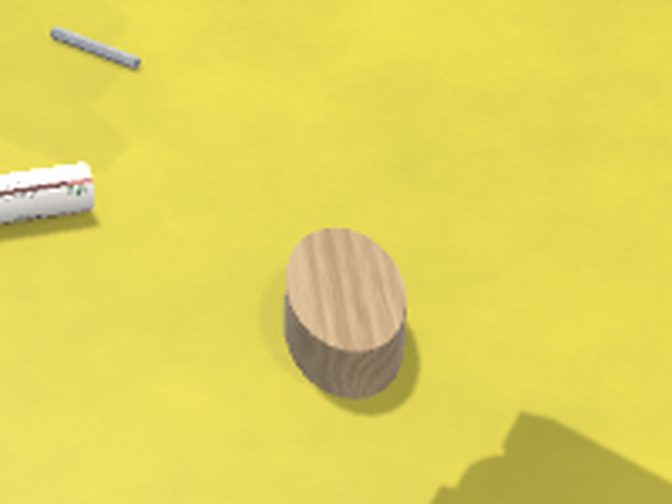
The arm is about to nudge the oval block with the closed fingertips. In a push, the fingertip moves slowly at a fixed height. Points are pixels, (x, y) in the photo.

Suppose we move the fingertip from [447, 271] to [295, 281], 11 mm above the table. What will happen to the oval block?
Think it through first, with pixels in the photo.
In the photo, it goes mostly left.
The center of mass is at [344, 311]. Projected to the push's height, it's at [344, 304].
The push's line passes above the center of mass.
Pushing left, above the center of mass, turns it counterclockwise.
Answer: It slides, and turns counterclockwise by about 50° (seen from above).
